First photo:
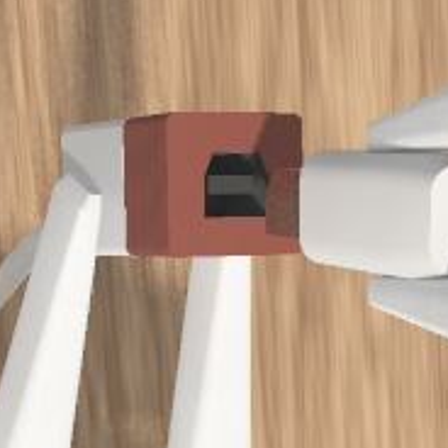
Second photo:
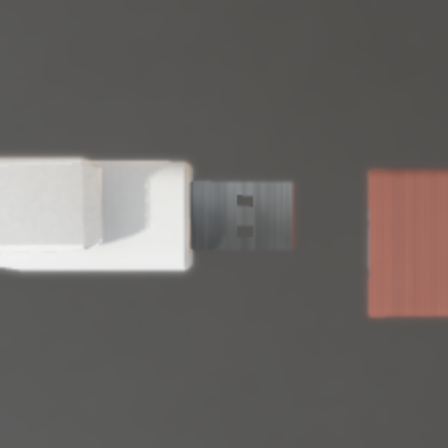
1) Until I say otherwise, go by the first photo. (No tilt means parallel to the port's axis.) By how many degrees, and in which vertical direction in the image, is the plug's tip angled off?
4° up

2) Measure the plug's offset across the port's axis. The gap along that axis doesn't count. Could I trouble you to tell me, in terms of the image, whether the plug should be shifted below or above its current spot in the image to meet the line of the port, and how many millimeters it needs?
Above, 2.1 mm

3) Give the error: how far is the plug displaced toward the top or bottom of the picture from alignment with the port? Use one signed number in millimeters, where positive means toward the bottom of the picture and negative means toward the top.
+2.1 mm

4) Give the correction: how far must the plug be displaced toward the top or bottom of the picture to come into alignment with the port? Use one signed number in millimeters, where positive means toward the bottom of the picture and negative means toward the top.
-2.1 mm

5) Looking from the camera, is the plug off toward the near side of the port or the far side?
Far side

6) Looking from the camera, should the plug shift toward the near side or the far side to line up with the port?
Near side

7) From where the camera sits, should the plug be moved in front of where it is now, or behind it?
in front
